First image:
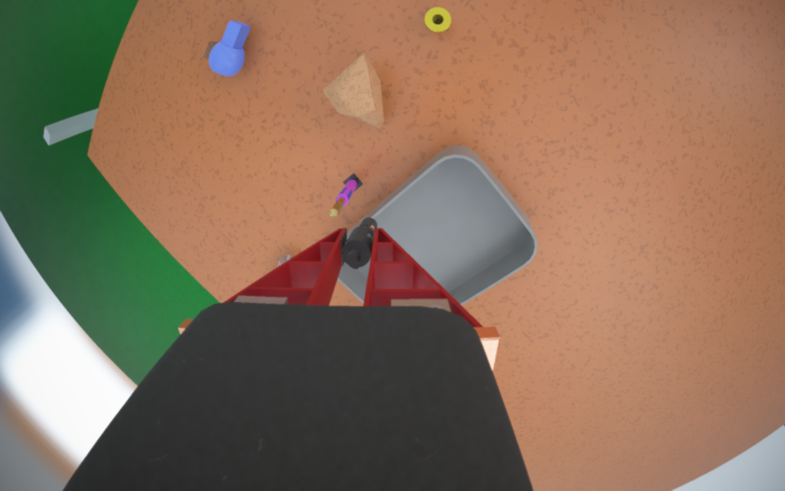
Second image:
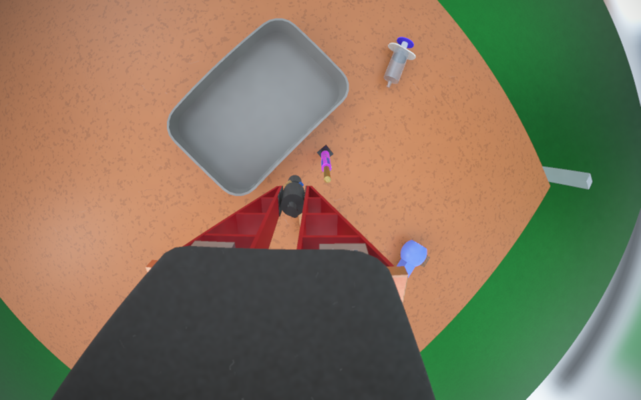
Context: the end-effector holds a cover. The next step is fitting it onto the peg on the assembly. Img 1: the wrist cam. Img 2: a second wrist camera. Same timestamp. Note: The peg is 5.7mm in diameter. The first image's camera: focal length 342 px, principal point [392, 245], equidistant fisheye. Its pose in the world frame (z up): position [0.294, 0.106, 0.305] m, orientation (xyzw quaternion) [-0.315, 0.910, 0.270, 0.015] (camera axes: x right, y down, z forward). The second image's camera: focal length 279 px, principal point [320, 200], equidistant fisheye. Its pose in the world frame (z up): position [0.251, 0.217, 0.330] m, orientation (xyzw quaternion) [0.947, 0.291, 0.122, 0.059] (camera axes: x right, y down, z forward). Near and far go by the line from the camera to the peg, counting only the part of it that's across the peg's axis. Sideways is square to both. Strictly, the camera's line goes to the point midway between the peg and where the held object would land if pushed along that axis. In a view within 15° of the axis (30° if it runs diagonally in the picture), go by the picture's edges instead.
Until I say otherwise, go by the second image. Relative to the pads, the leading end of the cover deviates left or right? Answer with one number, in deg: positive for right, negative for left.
-4
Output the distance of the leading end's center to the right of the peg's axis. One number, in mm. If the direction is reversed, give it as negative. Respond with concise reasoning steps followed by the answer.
Leading end at [294, 181], peg at [327, 180]
Gap along the axis ≈ 15.5 mm
Pushed straight on, it lands at [296, 175]
Its miss has a component of 31.2 px left
Scale that way ≈ 1.26 px/mm
Offset = 31.2 / 1.26 = 24.8 mm
So: -24.8
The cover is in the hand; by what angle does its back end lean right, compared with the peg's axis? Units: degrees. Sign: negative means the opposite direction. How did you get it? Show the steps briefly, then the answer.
Leading end at [294, 181]
50 mm back along its center line: [292, 206]
If it were straight, that would be at [287, 205]
The difference has a component of 5.6 px right
At about 1.74 px/mm, that's 5.6 / 1.74 = 3.2 mm
Its back end leans asin(3.2 / 50) = 4° that way, so its leading end points left
So: 4
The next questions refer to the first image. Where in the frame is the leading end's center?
[369, 225]
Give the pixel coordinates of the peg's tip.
[333, 213]
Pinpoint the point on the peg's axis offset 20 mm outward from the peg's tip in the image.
[327, 222]
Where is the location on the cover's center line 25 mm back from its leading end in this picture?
[363, 238]
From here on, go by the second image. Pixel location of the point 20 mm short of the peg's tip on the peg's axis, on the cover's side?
[328, 187]
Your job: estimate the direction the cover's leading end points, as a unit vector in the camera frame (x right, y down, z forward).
[-0.06, -0.35, 0.93]
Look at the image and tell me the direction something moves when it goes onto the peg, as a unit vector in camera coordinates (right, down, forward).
[0.00, -0.34, 0.94]
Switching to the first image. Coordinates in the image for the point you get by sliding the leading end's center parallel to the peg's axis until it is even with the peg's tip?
[370, 218]
